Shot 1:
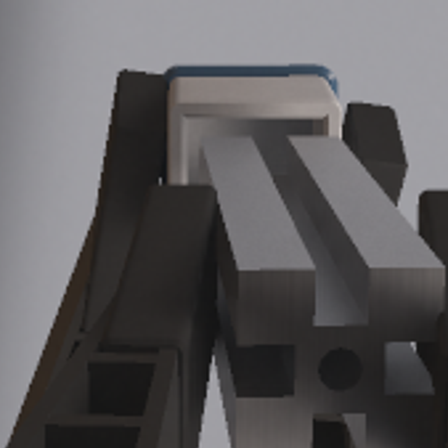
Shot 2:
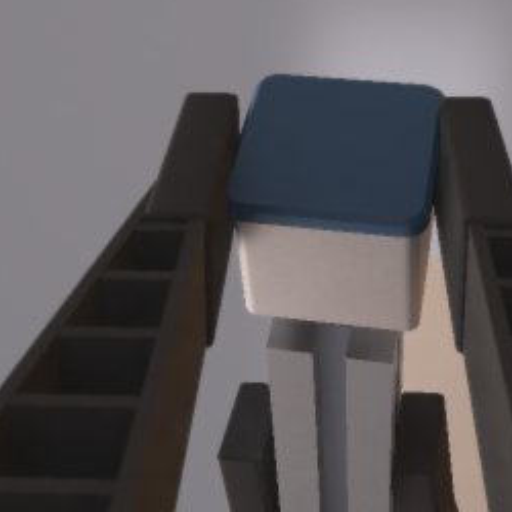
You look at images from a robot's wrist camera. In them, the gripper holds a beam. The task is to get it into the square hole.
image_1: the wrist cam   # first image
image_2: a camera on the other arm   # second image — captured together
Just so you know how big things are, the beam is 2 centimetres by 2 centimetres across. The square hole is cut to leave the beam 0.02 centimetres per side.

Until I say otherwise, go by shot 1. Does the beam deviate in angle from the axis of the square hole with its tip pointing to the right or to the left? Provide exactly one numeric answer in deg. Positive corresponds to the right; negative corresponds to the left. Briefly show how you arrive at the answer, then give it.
Tip at [268, 205]
50 mm back along its center line: [310, 301]
If it were straight, that would be at [293, 318]
The difference has a component of 17.0 px to the right
At about 8.92 px/mm, that's 17.0 / 8.92 = 1.9 mm
Its rear end leans asin(1.9 / 50) = 2° that way, so its tip points to the left
Final answer: -2

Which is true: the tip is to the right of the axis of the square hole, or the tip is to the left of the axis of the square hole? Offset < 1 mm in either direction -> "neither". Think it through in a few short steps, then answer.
Tip at [268, 205], square hole at [255, 185]
Gap along the axis ≈ 11.1 mm
Pushed straight in, it lands at [264, 186]
Its miss has a component of 8.9 px to the right
Scale that way ≈ 6.62 px/mm
Offset = 8.9 / 6.62 = 1.3 mm
Final answer: Right

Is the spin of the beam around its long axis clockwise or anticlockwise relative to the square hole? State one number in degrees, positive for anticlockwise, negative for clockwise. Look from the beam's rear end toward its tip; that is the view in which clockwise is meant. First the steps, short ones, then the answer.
Across its tip, its midline runs from [198, 205] to [337, 204]
Matched to the square hole, that would run from [198, 206] to [337, 203]
So it's rolled about 1° clockwise
Final answer: -1

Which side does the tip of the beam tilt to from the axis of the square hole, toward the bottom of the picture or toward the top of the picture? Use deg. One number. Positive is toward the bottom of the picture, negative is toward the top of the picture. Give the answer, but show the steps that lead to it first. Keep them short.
Tip at [268, 205]
50 mm back along its center line: [310, 301]
If it were straight, that would be at [293, 318]
The difference has a component of 16.6 px toward the top of the picture
At about 8.57 px/mm, that's 16.6 / 8.57 = 1.9 mm
Its rear end leans asin(1.9 / 50) = 2° that way, so its tip points toward the bottom of the picture
Final answer: 2
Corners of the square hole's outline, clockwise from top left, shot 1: [187, 119], [323, 118], [322, 250], [187, 251]
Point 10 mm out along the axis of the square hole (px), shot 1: [258, 202]
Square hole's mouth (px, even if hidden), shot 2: [344, 257]
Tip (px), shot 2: [338, 303]
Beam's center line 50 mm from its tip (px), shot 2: [342, 466]
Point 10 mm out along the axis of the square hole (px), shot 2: [346, 299]
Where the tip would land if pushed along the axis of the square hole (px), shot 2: [335, 256]

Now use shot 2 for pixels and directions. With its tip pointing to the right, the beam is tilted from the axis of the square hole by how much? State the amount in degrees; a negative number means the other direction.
2

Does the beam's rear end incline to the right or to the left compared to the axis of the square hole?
Left

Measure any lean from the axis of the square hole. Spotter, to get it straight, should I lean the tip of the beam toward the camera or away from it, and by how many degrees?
Away from the camera, 3°

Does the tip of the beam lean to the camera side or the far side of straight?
It leans to the camera side, by 3°.
